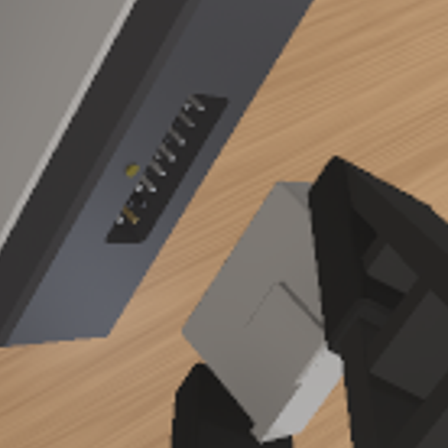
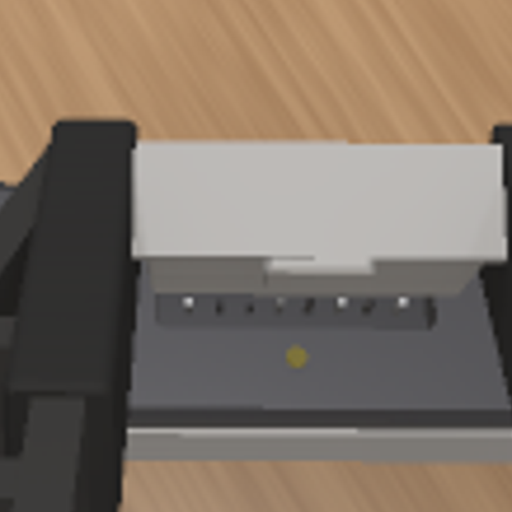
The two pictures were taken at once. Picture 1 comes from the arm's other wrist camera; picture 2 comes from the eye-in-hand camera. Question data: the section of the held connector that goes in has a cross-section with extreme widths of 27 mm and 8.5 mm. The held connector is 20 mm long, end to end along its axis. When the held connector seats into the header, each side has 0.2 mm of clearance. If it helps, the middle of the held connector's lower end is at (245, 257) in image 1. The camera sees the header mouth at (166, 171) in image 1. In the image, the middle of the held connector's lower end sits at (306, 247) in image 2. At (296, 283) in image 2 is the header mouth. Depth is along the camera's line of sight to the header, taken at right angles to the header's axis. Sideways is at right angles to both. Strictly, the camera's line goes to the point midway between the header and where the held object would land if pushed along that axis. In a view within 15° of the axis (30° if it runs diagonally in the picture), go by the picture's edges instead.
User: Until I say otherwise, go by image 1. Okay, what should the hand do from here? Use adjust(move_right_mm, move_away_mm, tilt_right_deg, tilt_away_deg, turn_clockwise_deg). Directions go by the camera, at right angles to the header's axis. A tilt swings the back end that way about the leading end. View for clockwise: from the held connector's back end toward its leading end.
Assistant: adjust(0.0, 0.0, 0, 0, 0)
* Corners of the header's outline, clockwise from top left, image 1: (190, 92), (231, 98), (144, 243), (102, 243)
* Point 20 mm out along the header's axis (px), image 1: (247, 260)
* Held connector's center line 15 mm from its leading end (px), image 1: (314, 333)
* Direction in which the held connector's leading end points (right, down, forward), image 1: [-0.60, -0.61, 0.52]
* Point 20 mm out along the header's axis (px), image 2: (306, 245)
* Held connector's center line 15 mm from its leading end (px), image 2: (315, 212)
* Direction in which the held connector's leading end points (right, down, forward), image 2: [-0.01, 0.33, 0.94]
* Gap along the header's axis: 19.4 mm
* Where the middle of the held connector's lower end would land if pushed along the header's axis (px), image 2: (296, 283)
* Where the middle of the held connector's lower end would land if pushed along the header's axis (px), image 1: (166, 171)
